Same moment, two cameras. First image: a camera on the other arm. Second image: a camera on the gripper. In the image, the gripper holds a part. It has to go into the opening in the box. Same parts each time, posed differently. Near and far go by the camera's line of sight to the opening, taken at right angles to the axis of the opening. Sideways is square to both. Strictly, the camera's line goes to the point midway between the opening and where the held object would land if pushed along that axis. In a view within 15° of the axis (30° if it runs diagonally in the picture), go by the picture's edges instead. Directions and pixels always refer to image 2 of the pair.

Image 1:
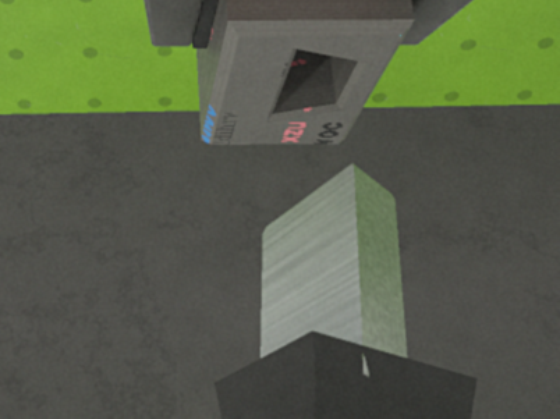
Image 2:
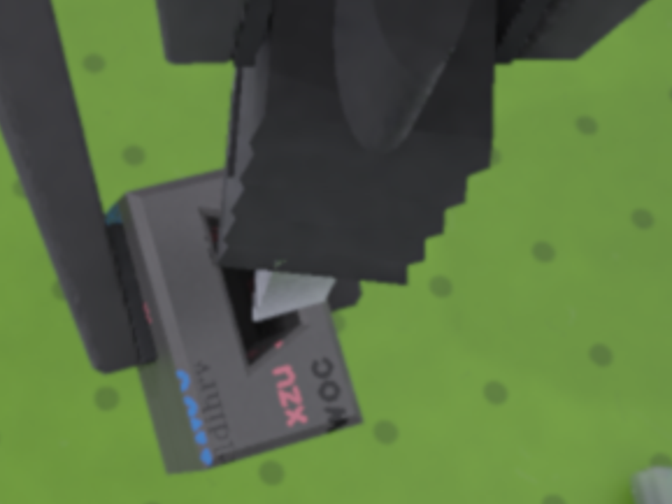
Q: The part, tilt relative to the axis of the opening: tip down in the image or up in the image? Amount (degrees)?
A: Down, 11°
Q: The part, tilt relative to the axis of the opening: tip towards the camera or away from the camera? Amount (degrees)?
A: Away, 5°
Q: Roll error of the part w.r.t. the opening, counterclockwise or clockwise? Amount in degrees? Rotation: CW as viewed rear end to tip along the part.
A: Clockwise, 23°
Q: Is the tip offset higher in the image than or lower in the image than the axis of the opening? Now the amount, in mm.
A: Higher, 2.0 mm
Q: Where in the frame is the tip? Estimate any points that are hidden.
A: [292, 246]
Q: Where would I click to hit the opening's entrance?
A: [258, 281]

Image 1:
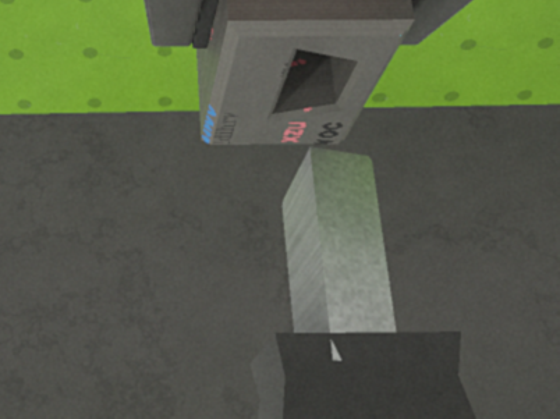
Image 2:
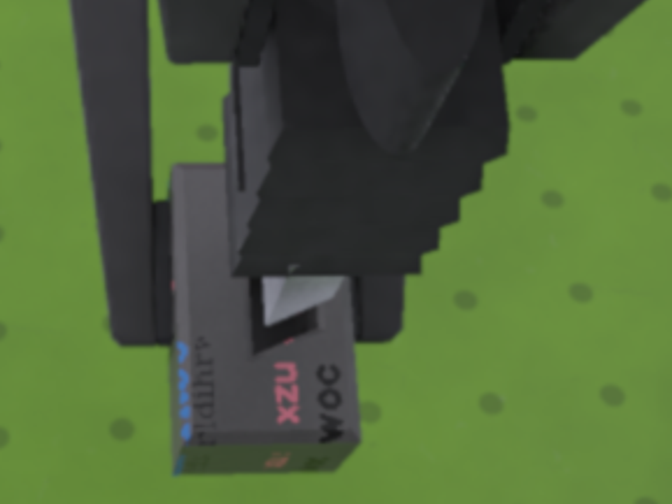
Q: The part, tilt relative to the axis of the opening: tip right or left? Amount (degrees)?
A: 0°
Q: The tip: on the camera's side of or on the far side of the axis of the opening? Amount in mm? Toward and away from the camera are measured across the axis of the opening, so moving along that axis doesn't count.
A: 0.0 mm
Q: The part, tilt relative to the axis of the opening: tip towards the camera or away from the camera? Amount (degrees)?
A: 0°
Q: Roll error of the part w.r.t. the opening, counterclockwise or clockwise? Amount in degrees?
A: 0°
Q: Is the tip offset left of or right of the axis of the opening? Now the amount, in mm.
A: 0.0 mm
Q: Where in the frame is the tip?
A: [294, 245]
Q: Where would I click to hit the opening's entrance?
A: [282, 274]

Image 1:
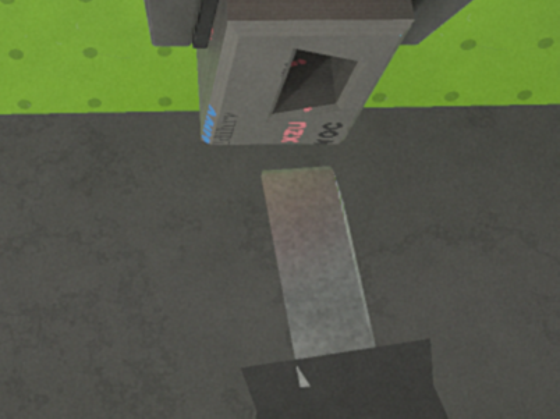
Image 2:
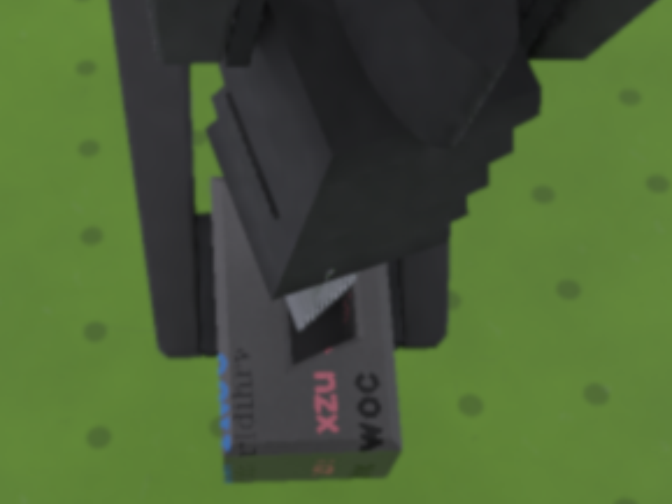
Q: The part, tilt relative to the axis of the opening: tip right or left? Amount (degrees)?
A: Left, 5°
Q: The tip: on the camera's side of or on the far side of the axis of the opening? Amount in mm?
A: Far side, 0.3 mm
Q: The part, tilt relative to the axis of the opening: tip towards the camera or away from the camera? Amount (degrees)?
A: Towards, 1°
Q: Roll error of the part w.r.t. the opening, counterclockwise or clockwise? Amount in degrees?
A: Counterclockwise, 18°
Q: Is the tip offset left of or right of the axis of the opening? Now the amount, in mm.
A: Left, 3.4 mm
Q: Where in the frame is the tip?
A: [299, 245]
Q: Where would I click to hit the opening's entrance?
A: [320, 284]

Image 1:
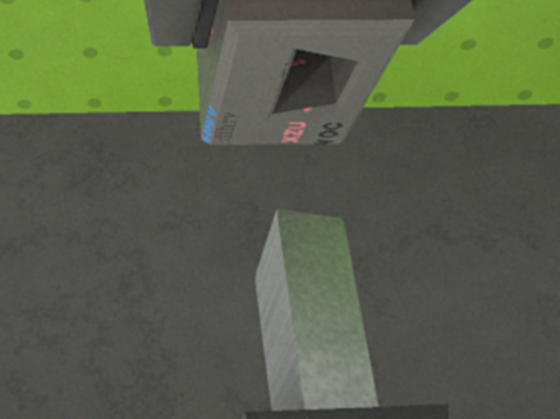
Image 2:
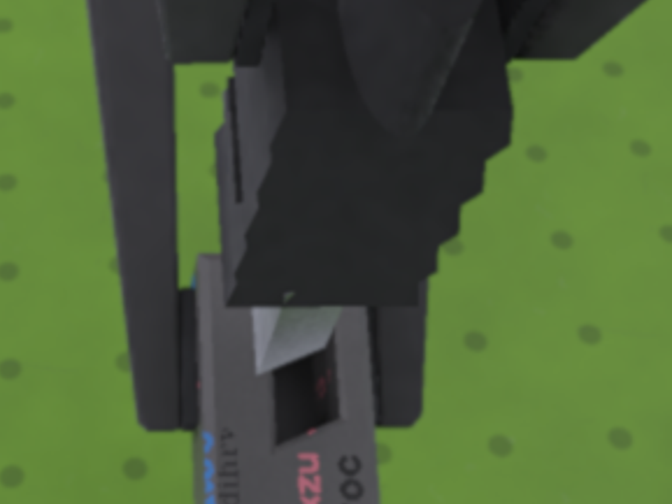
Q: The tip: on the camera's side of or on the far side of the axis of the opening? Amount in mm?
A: Far side, 0.4 mm
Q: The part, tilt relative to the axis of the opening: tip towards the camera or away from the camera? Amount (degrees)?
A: Towards, 7°
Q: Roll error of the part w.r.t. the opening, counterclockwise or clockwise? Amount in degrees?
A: 0°
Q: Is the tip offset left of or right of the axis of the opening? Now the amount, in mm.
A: Left, 6.5 mm
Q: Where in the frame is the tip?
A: [284, 296]
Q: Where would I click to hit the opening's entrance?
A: [305, 365]

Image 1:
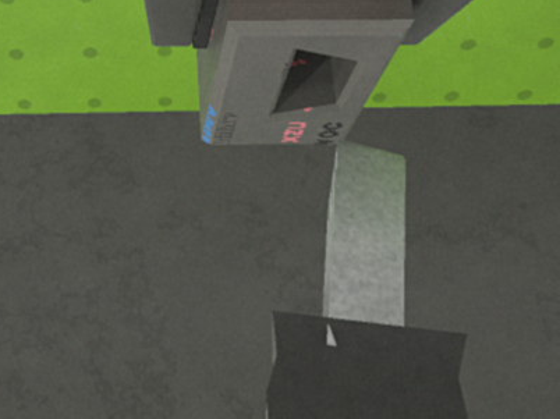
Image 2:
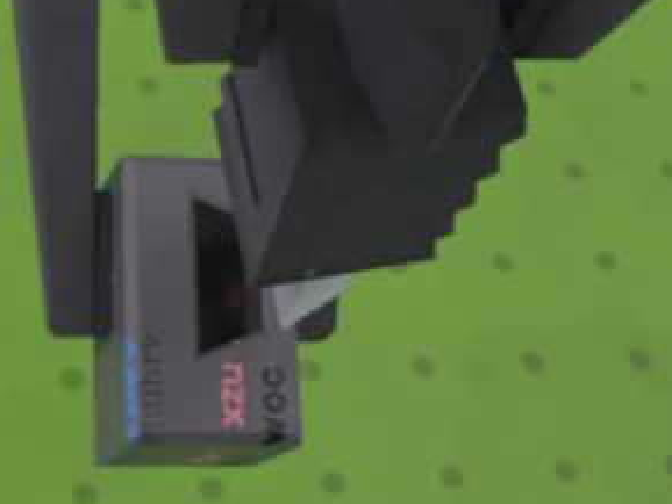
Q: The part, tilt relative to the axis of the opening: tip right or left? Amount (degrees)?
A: Right, 10°
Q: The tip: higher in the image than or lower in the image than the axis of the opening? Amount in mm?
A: Higher, 0.8 mm
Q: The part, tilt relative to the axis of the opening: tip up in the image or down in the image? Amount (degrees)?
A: Down, 3°
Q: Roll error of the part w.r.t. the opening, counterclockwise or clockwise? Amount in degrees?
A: Counterclockwise, 9°
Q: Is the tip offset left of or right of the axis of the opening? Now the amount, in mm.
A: Right, 5.1 mm
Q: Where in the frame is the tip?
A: [296, 245]
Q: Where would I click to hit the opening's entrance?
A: [230, 274]

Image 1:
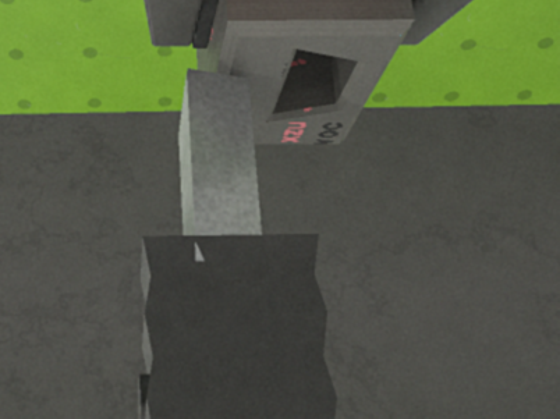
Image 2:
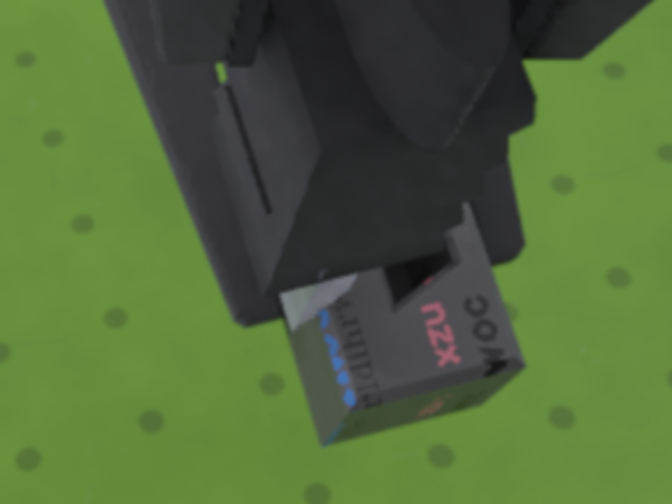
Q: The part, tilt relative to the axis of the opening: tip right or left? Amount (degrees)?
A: 0°
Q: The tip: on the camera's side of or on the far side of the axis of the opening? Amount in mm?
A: Camera's side, 10.8 mm
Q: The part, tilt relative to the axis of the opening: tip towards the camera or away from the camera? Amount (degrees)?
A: 0°
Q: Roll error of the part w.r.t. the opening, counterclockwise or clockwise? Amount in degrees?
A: Counterclockwise, 1°
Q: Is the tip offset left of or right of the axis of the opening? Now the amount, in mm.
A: Left, 9.9 mm
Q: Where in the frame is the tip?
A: [298, 247]
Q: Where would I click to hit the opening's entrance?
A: [403, 215]
